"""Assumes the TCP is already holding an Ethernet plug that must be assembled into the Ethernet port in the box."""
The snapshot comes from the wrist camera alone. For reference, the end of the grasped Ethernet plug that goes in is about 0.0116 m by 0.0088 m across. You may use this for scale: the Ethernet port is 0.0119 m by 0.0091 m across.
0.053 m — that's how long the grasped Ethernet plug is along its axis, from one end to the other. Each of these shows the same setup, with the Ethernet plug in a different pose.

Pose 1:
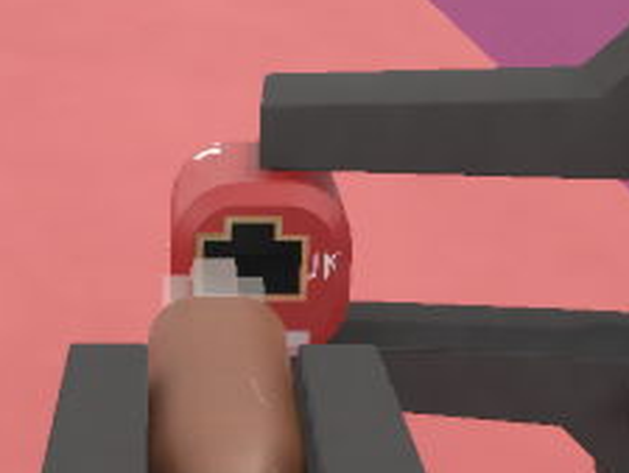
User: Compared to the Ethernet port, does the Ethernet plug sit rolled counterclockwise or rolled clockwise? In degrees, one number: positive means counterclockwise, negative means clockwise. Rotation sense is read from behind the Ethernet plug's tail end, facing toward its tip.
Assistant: 0.0
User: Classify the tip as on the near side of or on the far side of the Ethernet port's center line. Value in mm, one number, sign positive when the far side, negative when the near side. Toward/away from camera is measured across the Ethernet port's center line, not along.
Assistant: 2.1
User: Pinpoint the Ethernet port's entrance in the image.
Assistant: (251, 267)
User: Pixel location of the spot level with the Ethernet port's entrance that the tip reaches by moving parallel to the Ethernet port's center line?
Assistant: (211, 288)
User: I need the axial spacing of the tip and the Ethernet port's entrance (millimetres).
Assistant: 4.5

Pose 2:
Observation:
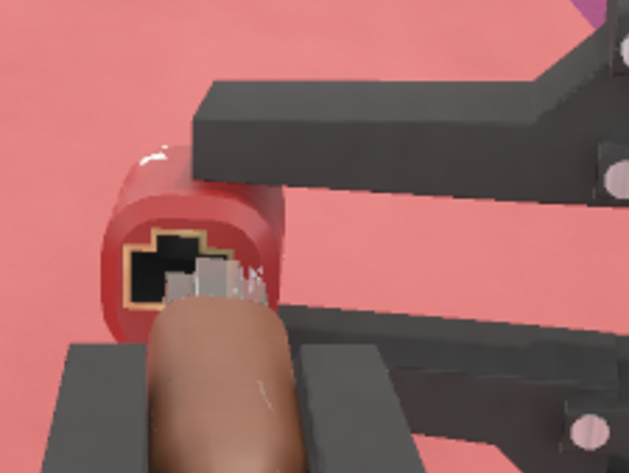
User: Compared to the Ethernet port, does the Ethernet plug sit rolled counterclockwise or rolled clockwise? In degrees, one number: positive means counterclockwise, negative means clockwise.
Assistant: -5.0
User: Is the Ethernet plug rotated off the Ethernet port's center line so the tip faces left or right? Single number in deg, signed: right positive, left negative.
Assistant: -5.8
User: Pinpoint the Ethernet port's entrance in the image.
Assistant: (178, 278)
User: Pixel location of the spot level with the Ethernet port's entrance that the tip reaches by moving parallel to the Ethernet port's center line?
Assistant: (215, 285)
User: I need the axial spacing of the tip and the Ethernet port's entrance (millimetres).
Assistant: 4.9

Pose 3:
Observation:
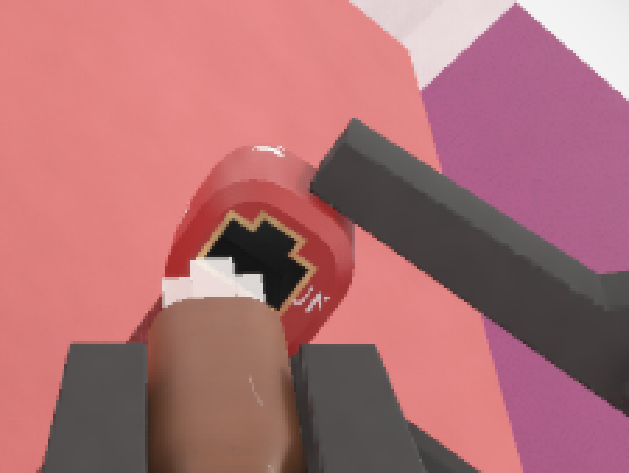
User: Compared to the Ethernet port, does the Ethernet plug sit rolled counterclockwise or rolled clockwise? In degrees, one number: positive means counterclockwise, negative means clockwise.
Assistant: 35.9
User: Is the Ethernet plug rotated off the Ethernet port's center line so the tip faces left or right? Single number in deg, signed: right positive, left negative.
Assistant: -6.6
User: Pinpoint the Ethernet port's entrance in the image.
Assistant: (255, 264)
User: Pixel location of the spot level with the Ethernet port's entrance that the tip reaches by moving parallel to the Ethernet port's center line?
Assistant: (221, 259)
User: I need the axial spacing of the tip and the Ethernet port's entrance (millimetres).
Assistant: 16.4

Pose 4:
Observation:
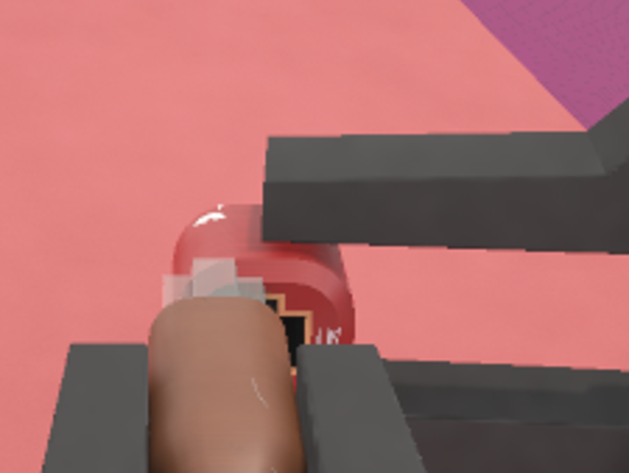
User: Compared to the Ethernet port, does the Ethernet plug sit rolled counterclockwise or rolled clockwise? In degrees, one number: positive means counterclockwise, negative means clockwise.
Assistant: 0.0
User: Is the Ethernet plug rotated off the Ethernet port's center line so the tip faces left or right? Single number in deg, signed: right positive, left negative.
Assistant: 0.0
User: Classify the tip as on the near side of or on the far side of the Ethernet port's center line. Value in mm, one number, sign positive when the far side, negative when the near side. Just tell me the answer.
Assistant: -6.0
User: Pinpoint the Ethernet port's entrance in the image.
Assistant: (254, 342)
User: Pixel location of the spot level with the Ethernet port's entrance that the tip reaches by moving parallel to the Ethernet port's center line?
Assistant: (212, 300)
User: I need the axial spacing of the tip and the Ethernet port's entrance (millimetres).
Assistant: 0.1

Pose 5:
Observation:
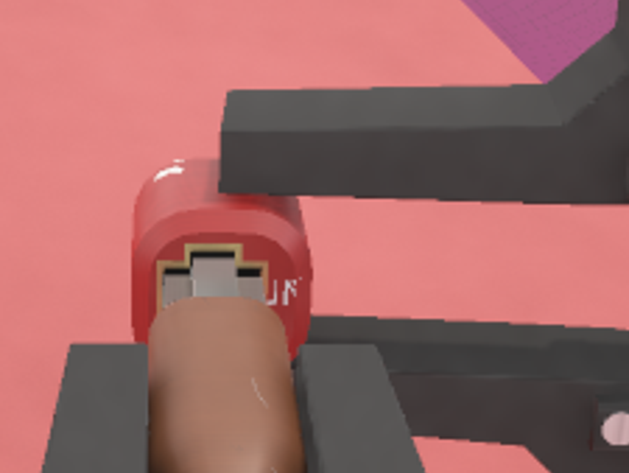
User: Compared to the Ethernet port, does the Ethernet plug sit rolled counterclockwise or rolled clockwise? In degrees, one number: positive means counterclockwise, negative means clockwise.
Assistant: 0.0
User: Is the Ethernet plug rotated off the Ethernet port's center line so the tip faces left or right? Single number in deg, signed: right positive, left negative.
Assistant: 0.0
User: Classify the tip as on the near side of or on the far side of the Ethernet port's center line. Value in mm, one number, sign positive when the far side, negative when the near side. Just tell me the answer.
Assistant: 0.0
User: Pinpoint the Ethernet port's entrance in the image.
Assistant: (211, 293)
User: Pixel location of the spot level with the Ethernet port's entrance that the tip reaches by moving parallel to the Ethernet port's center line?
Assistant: (211, 293)
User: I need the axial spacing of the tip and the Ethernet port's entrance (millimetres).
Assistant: 2.3

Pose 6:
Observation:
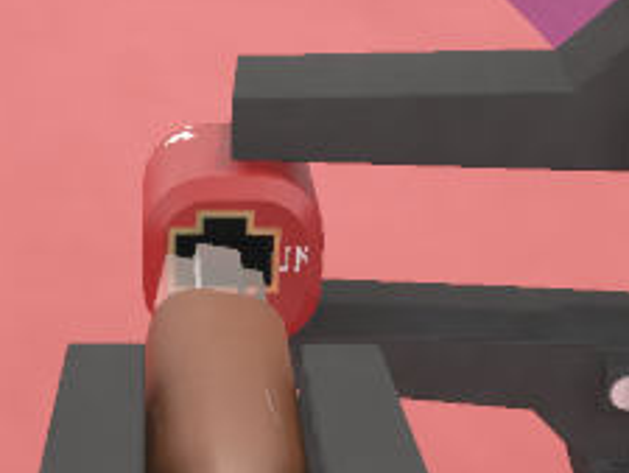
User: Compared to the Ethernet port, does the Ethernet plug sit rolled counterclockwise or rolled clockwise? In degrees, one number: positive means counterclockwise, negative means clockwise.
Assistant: -11.2
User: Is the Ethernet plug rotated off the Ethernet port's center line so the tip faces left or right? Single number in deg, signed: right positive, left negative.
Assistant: -0.2
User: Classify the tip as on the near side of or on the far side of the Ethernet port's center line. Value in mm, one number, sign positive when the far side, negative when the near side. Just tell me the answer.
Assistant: 1.0
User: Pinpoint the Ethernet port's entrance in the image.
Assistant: (223, 260)
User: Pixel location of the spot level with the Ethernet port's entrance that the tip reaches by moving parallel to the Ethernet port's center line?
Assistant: (206, 269)
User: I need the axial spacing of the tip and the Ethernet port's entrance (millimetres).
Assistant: 5.0

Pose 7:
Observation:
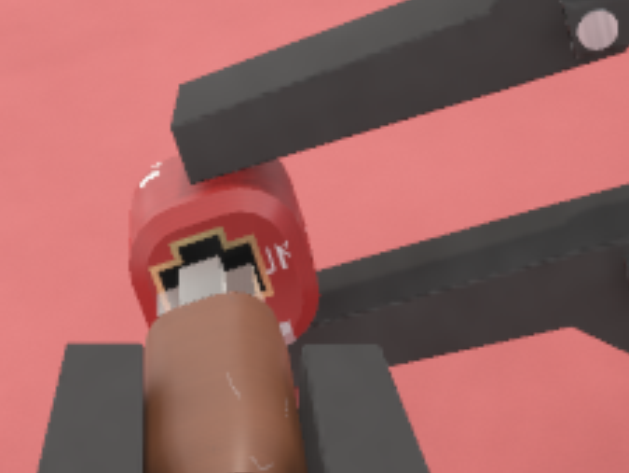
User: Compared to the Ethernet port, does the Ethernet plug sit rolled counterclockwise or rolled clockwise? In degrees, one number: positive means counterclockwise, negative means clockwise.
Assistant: 0.0
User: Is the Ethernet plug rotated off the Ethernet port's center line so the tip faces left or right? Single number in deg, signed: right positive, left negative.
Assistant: 0.1
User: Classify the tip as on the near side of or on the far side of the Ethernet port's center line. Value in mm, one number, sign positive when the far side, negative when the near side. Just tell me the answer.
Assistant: -0.1
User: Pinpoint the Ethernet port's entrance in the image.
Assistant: (212, 281)
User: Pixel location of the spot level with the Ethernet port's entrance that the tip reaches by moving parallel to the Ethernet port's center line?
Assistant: (211, 280)
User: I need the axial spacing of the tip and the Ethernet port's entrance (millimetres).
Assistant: 6.9
